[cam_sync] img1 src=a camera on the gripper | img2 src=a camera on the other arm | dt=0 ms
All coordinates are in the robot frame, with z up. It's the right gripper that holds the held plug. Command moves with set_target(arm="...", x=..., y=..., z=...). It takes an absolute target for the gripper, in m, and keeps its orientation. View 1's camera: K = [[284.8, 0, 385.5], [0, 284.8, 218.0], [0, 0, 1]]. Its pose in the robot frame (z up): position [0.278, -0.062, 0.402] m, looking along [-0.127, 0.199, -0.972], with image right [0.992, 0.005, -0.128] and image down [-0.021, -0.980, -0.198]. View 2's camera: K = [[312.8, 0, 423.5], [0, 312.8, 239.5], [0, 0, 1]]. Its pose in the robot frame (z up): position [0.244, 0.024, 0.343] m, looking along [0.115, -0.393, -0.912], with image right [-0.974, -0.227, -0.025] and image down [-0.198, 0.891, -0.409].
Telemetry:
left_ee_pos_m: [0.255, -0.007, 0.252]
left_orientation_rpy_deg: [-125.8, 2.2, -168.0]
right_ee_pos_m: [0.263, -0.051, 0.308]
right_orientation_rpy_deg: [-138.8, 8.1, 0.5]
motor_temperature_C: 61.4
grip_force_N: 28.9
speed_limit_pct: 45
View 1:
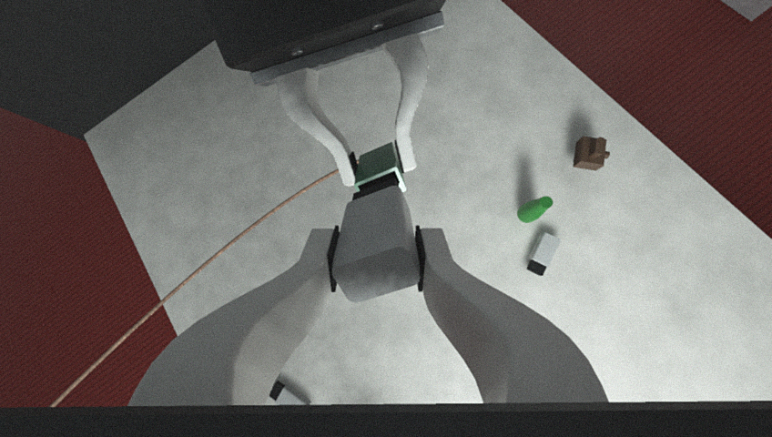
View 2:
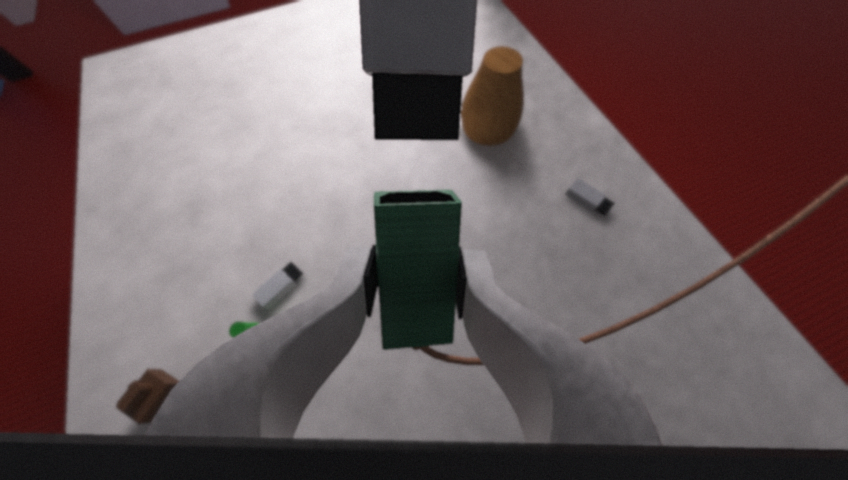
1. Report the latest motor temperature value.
61.4 C

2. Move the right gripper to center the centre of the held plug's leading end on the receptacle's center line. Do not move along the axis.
set_target(arm="right", x=0.264, y=-0.053, z=0.306)
